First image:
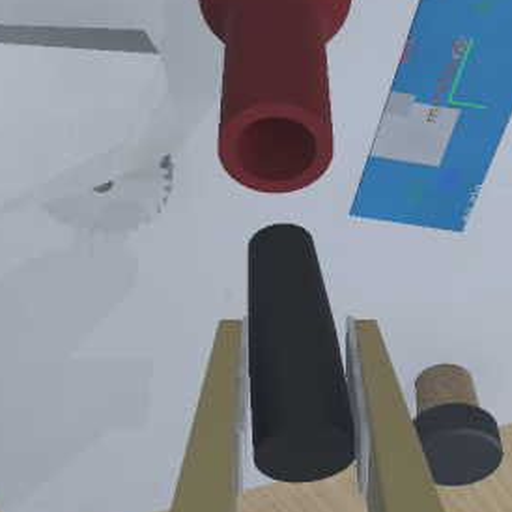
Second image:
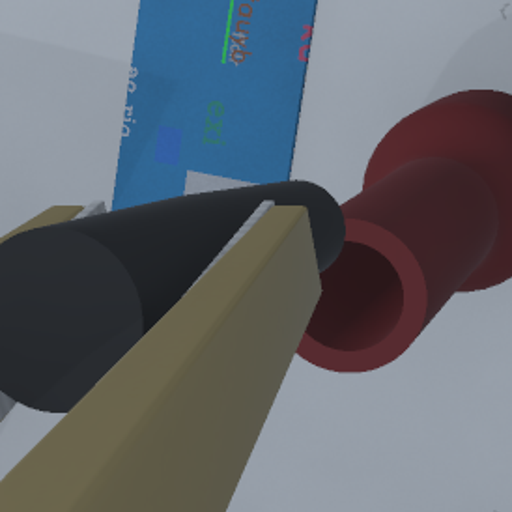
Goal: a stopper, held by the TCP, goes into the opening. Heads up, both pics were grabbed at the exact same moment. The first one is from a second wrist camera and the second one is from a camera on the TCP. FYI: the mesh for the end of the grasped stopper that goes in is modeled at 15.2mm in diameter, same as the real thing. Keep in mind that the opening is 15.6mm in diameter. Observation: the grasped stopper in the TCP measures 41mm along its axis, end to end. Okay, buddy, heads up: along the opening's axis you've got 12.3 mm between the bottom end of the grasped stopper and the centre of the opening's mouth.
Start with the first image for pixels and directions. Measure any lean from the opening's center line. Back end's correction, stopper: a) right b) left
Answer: b
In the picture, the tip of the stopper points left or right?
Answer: left
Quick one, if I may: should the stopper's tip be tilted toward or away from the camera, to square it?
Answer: Away
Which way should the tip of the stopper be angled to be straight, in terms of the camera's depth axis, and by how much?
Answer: Away from the camera, 4°
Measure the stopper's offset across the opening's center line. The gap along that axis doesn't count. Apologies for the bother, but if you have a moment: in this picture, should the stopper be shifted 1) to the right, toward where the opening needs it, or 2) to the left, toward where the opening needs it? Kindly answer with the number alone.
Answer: 2
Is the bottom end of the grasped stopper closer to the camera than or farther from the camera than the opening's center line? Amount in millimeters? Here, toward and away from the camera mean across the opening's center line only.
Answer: 12.8 mm farther
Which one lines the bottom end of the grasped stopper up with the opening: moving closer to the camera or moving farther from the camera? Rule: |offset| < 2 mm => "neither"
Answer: closer
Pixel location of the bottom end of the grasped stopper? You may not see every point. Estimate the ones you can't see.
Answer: (280, 245)
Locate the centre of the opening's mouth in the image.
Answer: (275, 149)
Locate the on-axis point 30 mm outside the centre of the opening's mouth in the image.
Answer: (276, 267)
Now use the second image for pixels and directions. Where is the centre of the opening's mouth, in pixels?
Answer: (346, 296)
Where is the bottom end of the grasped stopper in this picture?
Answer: (298, 228)
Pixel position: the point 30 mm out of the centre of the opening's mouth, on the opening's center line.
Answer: (244, 386)
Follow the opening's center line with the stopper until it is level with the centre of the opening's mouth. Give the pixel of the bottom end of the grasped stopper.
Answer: (336, 204)
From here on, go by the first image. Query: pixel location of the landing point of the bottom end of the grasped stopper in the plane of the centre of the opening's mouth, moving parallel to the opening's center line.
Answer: (280, 200)
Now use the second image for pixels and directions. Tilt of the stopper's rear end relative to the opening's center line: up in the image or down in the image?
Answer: up
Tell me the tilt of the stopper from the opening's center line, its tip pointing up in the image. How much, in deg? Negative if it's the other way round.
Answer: -4
